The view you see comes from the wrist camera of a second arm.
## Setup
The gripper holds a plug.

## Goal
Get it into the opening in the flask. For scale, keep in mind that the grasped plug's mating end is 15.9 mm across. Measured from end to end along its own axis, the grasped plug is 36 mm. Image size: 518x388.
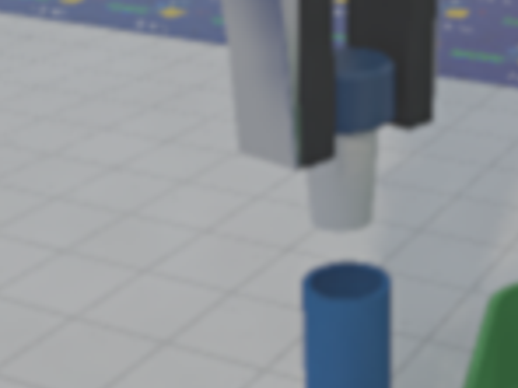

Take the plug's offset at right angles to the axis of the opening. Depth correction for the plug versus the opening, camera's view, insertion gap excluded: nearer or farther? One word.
nearer
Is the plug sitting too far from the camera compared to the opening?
Yes
